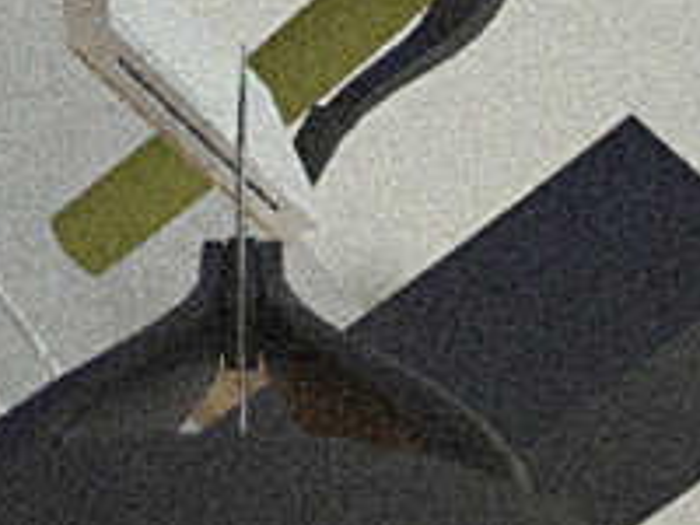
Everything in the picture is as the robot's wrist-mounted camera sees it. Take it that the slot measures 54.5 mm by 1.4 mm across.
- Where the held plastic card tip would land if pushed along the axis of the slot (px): (236, 141)
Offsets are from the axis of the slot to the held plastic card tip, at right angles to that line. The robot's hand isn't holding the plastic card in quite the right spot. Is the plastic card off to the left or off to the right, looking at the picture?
It's off to the right.
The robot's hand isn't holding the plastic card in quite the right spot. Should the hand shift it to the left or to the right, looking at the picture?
It should shift it to the left.
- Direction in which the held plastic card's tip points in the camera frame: [-0.01, -0.23, 0.97]
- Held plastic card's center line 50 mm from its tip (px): (242, 243)
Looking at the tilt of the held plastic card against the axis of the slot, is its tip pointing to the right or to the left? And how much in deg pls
Right, 6°
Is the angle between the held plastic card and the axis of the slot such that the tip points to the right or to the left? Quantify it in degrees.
Right, 6°
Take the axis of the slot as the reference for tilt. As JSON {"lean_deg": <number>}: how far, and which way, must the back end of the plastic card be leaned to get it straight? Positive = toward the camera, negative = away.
{"lean_deg": -15}
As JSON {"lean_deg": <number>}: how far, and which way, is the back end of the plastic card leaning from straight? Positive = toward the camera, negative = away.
{"lean_deg": 15}
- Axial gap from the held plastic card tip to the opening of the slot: 10.0 mm
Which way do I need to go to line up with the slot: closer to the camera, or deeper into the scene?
Closer to the camera.
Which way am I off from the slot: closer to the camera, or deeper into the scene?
Deeper into the scene.
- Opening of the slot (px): (201, 139)
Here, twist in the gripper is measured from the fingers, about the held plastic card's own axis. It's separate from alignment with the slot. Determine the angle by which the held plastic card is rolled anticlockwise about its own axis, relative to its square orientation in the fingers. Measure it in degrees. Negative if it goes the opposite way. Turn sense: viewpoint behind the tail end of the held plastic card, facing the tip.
0
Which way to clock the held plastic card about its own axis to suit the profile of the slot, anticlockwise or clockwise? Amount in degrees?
Anticlockwise, 41°
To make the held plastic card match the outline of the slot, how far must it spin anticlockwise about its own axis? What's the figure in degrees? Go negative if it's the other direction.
41
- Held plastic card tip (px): (244, 163)
